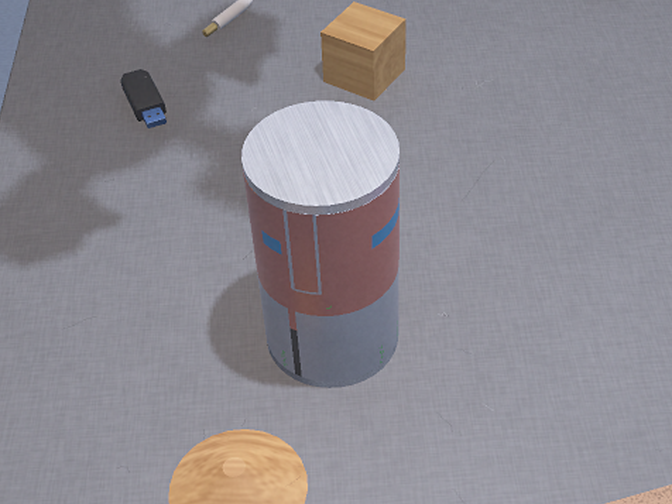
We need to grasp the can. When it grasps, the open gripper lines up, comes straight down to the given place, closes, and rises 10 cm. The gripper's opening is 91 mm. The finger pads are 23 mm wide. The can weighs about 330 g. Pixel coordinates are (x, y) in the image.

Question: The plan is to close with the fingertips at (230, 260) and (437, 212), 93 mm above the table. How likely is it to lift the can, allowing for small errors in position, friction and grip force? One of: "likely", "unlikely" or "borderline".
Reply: borderline
